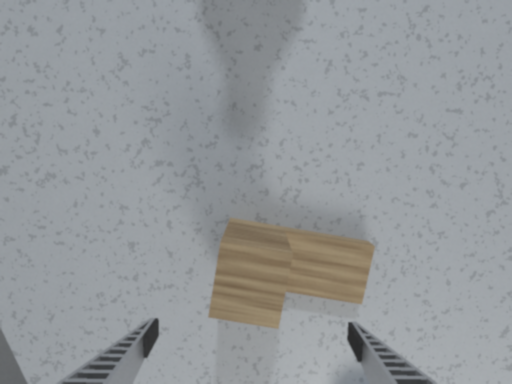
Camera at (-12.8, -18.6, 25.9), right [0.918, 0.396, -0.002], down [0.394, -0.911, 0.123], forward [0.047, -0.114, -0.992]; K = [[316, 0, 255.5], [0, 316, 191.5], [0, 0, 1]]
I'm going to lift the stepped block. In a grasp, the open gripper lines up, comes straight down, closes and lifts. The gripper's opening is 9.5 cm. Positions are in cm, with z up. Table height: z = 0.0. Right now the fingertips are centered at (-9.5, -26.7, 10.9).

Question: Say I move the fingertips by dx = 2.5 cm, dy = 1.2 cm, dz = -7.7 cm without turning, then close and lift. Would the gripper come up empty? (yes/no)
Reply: yes

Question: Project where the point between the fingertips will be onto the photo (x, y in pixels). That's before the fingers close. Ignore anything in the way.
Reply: (291, 270)

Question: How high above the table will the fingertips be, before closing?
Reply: 3.3 cm

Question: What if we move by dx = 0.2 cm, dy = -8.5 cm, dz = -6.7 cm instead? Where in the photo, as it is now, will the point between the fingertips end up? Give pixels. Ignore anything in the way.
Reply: (211, 378)

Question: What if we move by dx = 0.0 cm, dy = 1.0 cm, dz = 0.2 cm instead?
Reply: (261, 313)

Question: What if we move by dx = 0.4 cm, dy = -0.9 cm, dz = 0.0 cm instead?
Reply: (254, 346)

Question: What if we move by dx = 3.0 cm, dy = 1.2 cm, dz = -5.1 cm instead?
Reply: (302, 288)

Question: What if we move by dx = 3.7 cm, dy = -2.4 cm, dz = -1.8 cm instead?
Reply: (296, 371)

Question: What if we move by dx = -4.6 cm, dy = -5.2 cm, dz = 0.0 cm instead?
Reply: (131, 381)

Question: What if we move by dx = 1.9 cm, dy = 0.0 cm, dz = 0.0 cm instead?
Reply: (287, 342)
